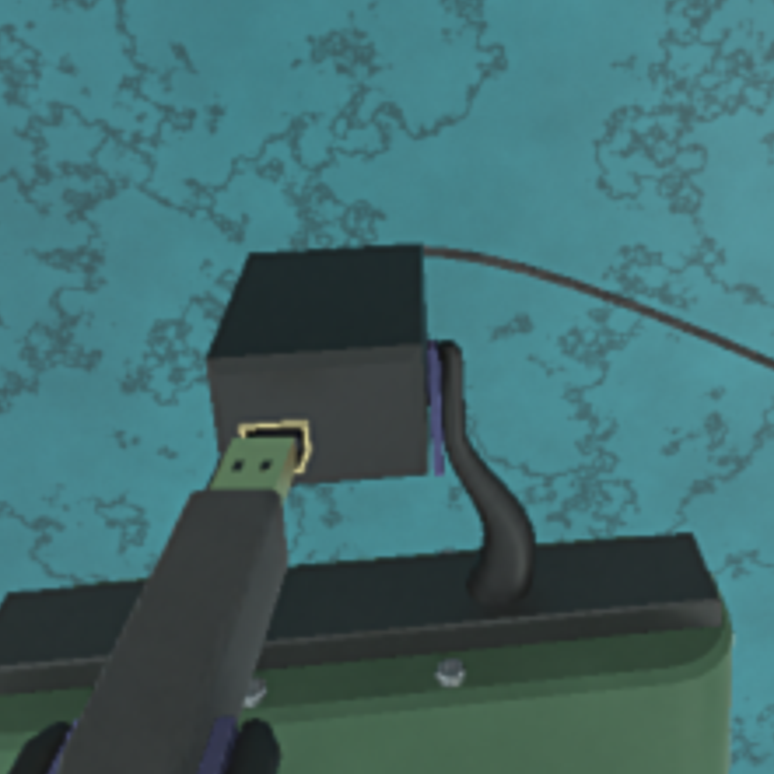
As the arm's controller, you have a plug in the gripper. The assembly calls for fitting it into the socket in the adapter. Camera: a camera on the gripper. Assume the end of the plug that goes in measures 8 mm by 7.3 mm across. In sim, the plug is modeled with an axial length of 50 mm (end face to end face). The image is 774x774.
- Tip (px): [266, 460]
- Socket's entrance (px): [276, 448]
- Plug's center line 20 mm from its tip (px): [219, 578]
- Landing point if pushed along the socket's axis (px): [281, 403]
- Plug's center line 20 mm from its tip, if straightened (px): [236, 580]

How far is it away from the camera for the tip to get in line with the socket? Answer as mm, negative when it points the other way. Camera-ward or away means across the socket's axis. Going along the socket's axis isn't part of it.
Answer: 7.9
